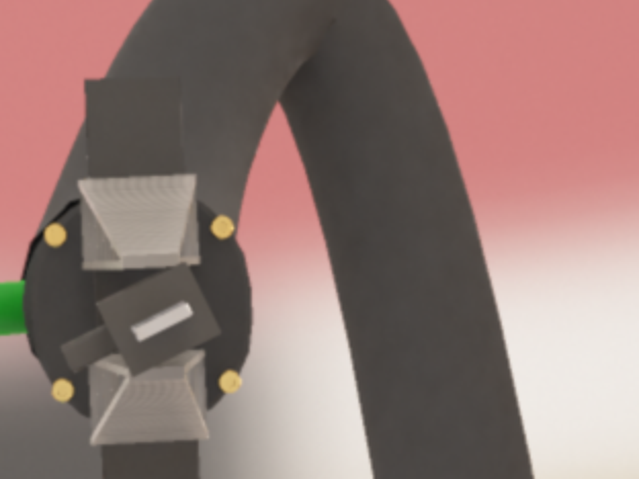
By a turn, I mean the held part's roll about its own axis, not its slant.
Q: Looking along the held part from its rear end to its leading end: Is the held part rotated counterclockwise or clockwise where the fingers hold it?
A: clockwise
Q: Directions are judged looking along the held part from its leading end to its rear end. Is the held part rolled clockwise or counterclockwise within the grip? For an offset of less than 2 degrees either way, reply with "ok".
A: counterclockwise
